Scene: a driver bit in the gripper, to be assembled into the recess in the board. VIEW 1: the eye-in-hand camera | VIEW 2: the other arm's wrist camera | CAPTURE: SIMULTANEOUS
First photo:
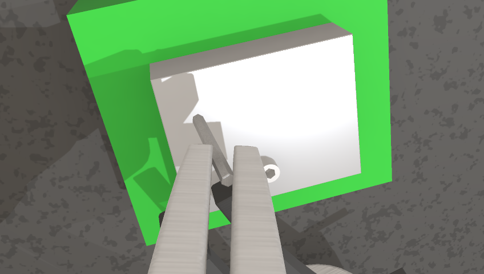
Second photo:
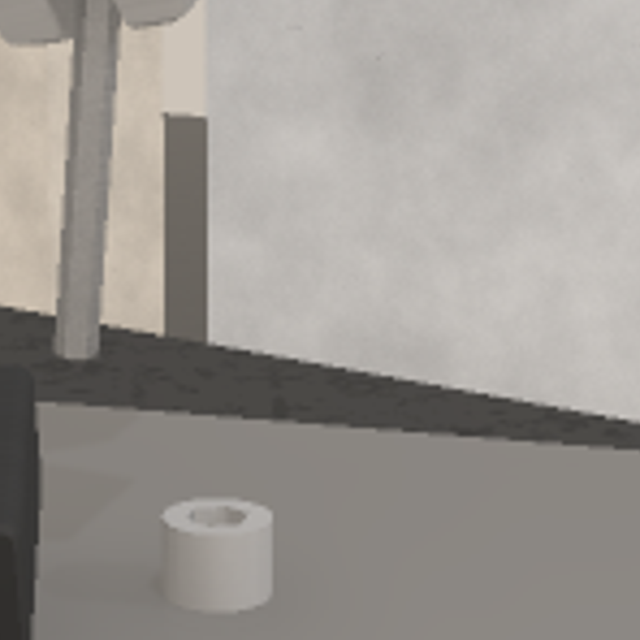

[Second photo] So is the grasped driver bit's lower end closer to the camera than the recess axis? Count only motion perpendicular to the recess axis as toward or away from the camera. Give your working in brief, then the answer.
The second photo: tip at (75, 355), recess at (217, 516)
The first photo: tip at (197, 119), recess at (269, 173)
Let g be the gap along the axis, d the offset away from the second photo's camera, and s the offset to the right in the second photo
s ≈ -11.4 mm
In the second photo it looks 14.5 mm out along the axis: 0.94 g + 0.33 d + 0.01 s = 14.5
In the first photo it looks -27.4 mm out along the axis: 0.55 g - 0.83 d - 0.06 s = -27.4
Solving: g = 3.0 mm, d = 35.8 mm
=> No

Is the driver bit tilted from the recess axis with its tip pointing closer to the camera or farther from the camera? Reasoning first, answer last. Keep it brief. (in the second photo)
If it were straight, the driver bit would be seen about 76° from end-on
It's seen about 74° from end-on
Its back end leans 76 - 74 = 2° closer to the camera, so its tip points farther from the camera
=> Farther

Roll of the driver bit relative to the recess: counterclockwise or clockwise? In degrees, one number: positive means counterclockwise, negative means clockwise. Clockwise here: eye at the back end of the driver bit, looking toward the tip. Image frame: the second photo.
-13

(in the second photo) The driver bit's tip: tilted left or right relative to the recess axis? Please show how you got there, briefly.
Tip at (75, 355)
30 mm back along its center line: (97, 27)
If it were straight, that would be at (70, 25)
The difference has a component of 26.8 px right
At about 11.38 px/mm, that's 26.8 / 11.38 = 2.4 mm
Its back end leans asin(2.4 / 30) = 5° that way, so its tip points left
=> Left
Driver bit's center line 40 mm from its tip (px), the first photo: (225, 174)
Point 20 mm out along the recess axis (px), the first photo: (283, 202)
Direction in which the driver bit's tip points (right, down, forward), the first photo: [-0.27, -0.41, 0.87]
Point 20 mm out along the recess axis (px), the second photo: (217, 249)
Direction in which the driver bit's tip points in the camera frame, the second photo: [-0.07, 0.97, 0.24]
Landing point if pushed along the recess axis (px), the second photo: (76, 387)
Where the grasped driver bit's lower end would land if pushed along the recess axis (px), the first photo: (196, 115)
